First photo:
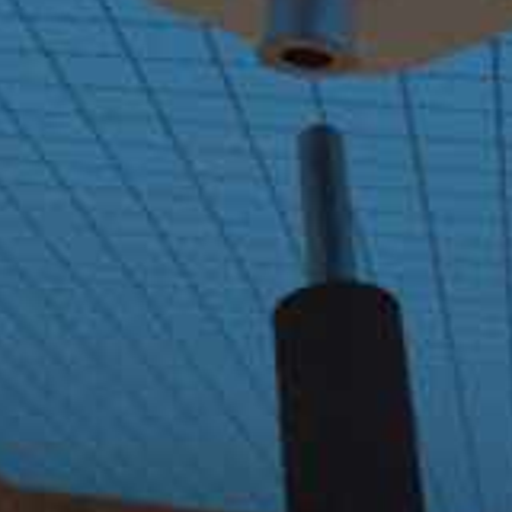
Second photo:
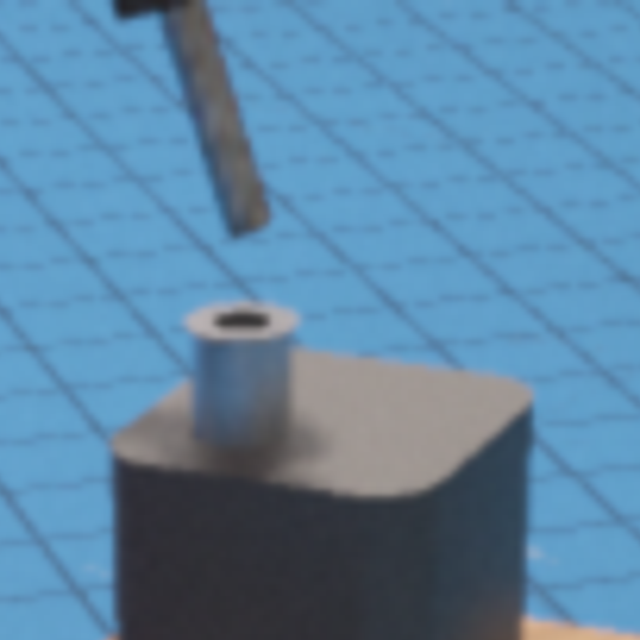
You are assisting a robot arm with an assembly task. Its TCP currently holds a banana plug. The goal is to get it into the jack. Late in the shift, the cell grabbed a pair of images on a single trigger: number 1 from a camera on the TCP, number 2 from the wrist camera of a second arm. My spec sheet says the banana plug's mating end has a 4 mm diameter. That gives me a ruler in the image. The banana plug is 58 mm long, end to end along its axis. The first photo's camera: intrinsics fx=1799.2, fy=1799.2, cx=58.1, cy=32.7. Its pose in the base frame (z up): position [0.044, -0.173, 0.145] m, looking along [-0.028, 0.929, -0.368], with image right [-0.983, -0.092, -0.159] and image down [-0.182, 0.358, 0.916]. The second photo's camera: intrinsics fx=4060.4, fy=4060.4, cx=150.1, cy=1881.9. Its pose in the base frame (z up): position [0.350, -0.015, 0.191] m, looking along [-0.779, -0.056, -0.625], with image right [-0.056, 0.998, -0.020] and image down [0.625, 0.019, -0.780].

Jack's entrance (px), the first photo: x=306, y=57
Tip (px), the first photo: x=319, y=133
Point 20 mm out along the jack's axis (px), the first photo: x=280, y=278
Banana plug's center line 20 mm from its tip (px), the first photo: x=338, y=335
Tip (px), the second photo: x=251, y=231
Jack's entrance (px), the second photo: x=241, y=321
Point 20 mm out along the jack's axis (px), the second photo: x=240, y=56
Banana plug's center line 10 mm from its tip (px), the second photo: x=211, y=102
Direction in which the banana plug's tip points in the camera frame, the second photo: [0.32, 0.81, 0.49]
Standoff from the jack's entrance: 6.4 mm
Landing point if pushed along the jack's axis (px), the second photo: x=251, y=313
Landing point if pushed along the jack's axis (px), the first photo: x=327, y=64
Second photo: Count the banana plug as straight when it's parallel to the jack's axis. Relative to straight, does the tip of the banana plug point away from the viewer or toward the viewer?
toward
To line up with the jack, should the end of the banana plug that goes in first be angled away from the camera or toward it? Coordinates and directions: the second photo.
away
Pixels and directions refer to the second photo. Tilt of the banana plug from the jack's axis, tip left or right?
Right
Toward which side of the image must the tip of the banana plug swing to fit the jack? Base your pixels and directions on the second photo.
Left
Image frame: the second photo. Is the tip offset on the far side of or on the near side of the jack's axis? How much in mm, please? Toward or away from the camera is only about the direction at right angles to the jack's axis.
Far side, 2.0 mm
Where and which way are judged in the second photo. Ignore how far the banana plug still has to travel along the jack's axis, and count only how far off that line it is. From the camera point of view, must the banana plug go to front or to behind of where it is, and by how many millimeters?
To front, 2.0 mm
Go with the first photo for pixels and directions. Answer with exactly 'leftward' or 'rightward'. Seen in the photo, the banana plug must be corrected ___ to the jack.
leftward
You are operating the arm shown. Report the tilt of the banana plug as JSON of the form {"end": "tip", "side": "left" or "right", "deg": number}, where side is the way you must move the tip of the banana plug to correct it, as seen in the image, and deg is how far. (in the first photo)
{"end": "tip", "side": "right", "deg": 9}
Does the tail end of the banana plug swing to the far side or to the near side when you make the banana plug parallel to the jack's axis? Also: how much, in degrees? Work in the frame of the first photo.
Far side, 17 degrees
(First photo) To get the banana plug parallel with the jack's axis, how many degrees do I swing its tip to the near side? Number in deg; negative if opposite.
17
